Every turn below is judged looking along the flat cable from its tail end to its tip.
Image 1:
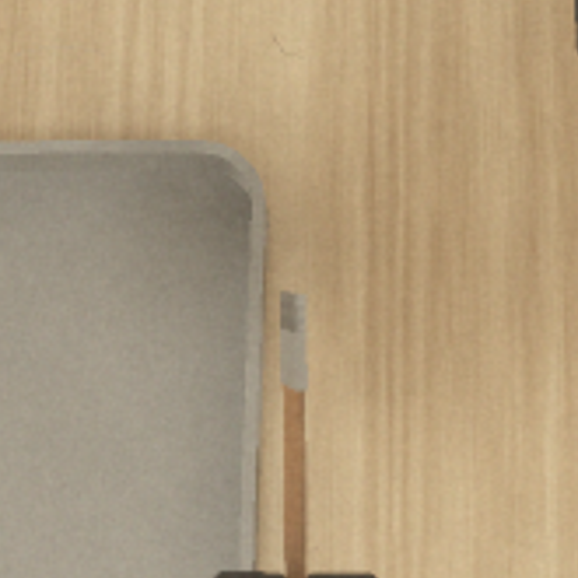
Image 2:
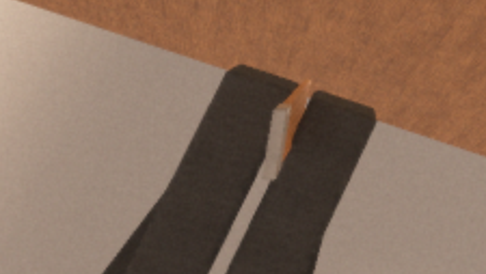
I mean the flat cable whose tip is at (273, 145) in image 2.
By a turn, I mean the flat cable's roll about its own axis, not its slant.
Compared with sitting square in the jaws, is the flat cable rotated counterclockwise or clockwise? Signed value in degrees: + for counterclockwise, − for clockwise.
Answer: -16
